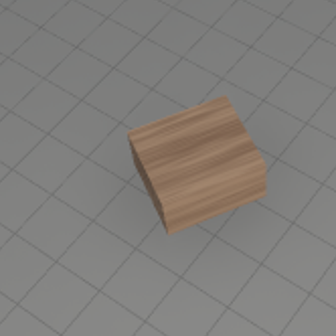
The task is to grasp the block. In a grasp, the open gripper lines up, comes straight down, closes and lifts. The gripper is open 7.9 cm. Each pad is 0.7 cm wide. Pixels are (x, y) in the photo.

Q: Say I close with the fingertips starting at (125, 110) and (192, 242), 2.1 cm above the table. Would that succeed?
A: Yes.
